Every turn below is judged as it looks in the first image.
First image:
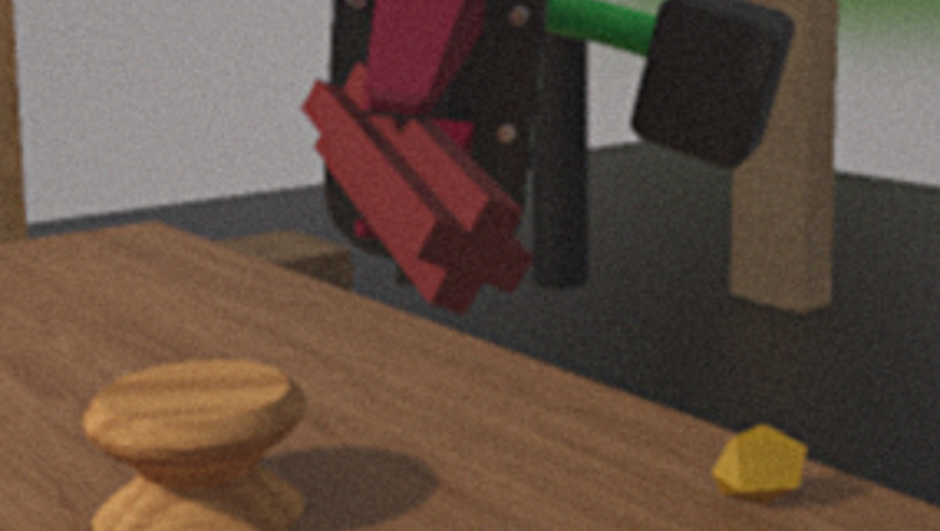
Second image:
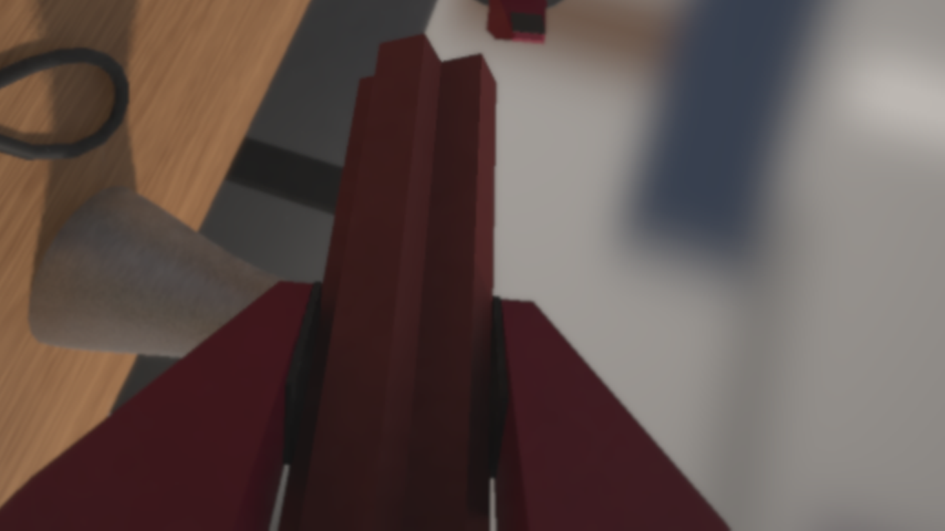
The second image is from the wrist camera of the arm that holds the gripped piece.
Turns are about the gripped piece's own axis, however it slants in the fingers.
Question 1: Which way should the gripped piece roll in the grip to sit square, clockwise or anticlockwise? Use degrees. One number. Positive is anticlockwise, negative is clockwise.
26

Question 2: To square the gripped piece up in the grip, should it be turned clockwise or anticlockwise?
anticlockwise
